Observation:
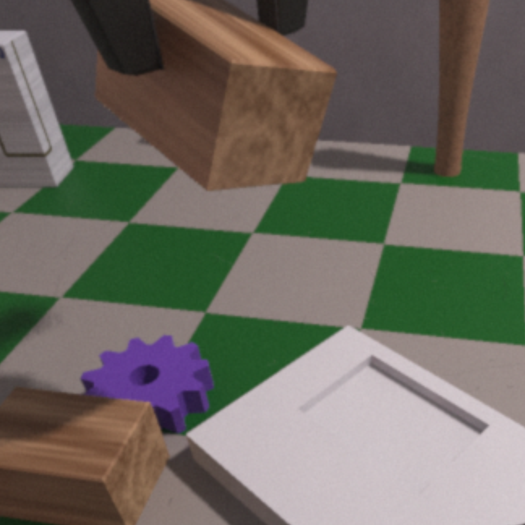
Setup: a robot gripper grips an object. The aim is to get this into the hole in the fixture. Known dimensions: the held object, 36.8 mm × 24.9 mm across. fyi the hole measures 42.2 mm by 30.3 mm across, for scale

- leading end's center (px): [201, 142]
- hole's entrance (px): [392, 416]
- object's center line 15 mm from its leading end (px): [215, 65]
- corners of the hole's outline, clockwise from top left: [297, 408], [371, 354], [490, 425], [418, 495]
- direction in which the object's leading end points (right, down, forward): [-0.33, 0.72, 0.61]
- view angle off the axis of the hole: 43°
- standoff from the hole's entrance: 69.5 mm
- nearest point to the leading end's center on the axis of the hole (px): [404, 166]
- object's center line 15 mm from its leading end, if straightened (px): [186, 61]
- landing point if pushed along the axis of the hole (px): [248, 386]
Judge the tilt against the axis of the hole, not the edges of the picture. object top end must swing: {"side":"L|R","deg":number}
{"side":"L","deg":20}
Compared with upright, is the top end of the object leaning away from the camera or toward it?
away
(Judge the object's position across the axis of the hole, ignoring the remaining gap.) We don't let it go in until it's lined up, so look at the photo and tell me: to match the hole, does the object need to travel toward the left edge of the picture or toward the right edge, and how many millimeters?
Toward the right edge, 39.0 mm
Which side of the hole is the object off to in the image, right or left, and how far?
Left, 39.0 mm
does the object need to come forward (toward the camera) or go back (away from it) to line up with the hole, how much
forward, 16.2 mm
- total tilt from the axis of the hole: 20°
